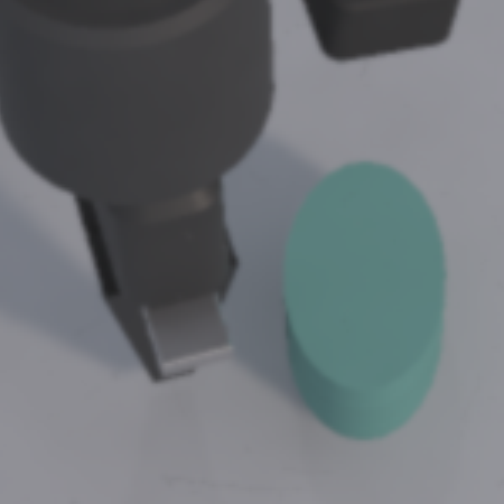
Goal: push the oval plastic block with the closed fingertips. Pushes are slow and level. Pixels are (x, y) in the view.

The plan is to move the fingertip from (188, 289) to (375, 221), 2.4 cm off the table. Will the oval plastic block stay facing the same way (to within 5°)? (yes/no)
no
